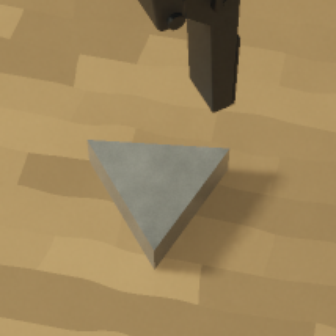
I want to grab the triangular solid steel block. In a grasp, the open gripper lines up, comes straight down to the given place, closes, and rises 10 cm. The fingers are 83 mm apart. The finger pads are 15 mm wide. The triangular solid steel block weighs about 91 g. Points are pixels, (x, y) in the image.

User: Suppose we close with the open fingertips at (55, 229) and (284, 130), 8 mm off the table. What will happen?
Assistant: It's held firmly, and lifts cleanly.
